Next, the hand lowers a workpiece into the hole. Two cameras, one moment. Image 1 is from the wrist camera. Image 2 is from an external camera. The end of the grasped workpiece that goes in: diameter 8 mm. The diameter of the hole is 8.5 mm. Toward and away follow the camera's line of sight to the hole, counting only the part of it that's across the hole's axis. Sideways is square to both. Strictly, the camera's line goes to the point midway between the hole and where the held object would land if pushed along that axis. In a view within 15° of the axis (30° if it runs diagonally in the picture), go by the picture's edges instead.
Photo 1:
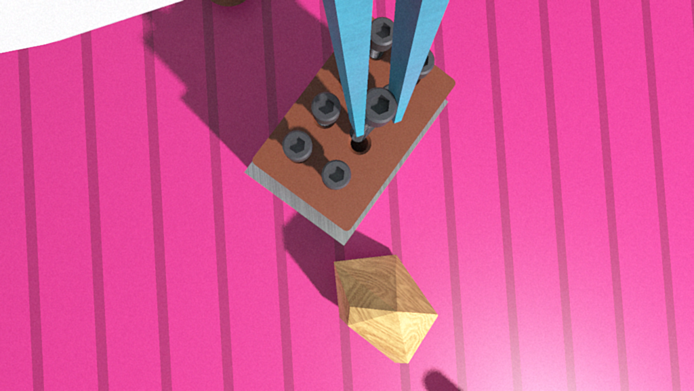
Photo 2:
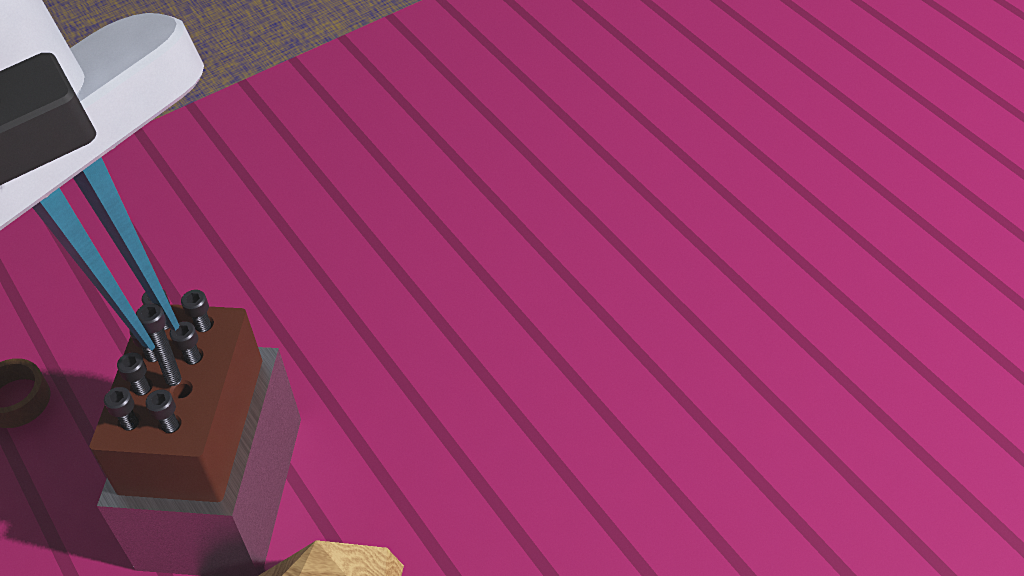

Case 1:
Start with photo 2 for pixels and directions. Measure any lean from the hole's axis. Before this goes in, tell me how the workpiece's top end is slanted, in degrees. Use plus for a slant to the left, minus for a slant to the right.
-2°
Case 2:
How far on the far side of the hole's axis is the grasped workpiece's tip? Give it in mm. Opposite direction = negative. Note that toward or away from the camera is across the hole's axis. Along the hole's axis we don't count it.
3.6
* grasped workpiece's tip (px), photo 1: (357, 133)
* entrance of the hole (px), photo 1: (359, 143)
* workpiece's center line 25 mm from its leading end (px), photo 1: (367, 121)
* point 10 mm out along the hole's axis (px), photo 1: (362, 139)
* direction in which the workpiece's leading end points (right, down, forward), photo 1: [-0.12, 0.04, 0.99]
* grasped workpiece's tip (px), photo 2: (173, 380)
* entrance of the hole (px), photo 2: (181, 389)
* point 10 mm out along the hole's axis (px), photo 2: (176, 377)
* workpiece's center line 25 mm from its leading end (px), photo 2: (162, 348)
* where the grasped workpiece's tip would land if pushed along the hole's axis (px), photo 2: (176, 385)
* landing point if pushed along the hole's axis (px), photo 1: (356, 135)
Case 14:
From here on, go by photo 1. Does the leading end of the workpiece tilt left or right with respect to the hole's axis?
left
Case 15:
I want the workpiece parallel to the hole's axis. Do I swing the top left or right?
left
